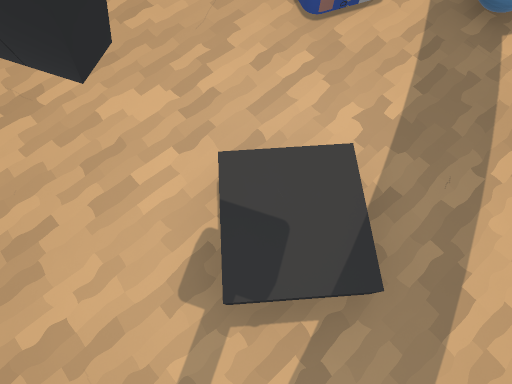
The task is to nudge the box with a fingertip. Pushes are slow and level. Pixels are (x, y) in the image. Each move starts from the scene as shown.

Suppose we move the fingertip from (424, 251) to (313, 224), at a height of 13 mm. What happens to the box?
It slides along with almost no turn.

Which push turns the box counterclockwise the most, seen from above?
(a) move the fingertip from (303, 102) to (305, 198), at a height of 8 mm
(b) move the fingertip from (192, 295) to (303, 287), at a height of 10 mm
(b)
